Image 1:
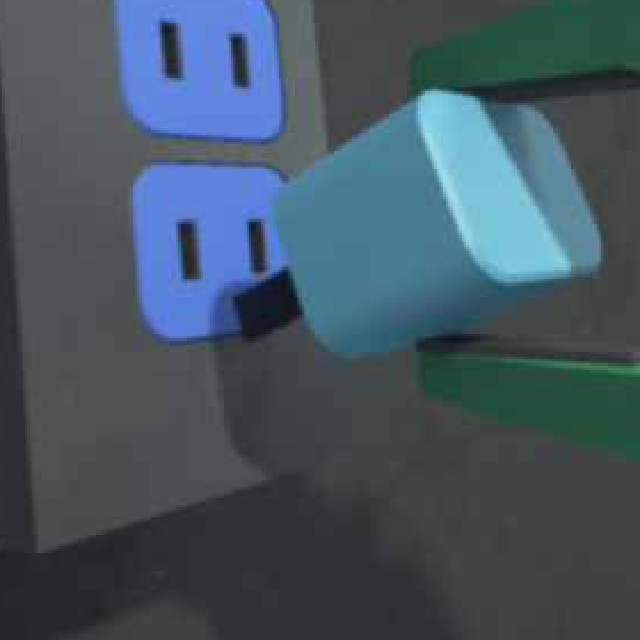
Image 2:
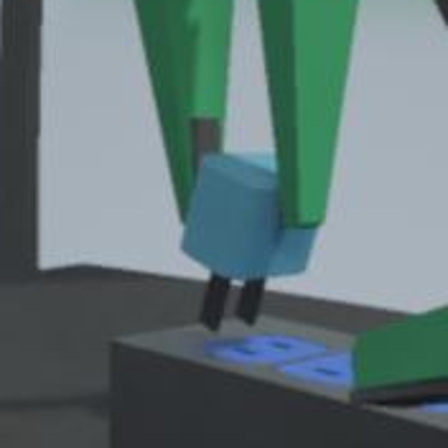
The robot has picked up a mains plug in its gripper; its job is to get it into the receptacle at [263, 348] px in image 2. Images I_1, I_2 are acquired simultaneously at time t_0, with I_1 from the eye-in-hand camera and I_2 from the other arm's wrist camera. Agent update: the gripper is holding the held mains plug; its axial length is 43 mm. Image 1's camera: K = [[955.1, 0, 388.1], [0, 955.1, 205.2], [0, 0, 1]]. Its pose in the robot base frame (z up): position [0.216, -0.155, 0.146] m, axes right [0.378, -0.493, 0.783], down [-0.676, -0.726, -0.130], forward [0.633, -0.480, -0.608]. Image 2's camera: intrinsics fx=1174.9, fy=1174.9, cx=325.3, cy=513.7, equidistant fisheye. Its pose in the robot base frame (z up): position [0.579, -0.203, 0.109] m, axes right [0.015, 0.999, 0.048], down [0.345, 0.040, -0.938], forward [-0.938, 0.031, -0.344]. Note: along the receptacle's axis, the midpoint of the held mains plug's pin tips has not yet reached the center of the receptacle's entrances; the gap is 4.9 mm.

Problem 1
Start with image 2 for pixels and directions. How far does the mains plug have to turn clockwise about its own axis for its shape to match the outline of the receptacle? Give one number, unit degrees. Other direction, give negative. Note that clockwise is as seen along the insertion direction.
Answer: 0
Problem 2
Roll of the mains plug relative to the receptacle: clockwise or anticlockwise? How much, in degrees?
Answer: 0°
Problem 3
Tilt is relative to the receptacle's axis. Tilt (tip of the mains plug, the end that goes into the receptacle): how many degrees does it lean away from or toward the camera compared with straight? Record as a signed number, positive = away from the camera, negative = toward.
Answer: 12°
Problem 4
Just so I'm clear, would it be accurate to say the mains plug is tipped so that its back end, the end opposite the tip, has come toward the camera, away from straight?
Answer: Yes
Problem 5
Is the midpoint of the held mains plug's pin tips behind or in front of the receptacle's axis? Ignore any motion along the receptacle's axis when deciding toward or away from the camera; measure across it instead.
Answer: Behind
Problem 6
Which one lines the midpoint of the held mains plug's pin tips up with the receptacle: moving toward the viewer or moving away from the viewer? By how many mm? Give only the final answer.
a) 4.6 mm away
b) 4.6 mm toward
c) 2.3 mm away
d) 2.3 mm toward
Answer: b
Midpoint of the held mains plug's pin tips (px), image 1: [274, 316]
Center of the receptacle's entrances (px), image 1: [224, 248]
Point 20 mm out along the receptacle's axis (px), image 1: [332, 232]
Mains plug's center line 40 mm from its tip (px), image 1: [502, 193]
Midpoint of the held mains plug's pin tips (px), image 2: [226, 324]
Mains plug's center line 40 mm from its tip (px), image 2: [264, 178]
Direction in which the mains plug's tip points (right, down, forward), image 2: [-0.27, 0.82, 0.51]
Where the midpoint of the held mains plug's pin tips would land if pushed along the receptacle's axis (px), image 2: [225, 343]
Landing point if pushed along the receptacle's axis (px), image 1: [250, 318]
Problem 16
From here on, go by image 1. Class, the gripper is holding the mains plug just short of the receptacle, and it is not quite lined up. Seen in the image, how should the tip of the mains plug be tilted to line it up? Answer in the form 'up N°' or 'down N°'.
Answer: up 17°
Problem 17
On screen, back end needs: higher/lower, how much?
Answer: Lower, 17°
